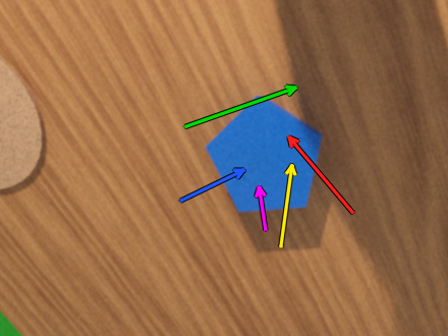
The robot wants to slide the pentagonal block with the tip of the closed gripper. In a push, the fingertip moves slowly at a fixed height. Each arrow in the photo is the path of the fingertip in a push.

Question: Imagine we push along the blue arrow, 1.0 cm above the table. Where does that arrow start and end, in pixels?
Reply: From (181, 200) to (243, 170)

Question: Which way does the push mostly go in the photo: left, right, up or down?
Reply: right

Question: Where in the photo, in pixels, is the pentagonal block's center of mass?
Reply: (269, 158)

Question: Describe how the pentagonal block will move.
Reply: It slides along with almost no turn.
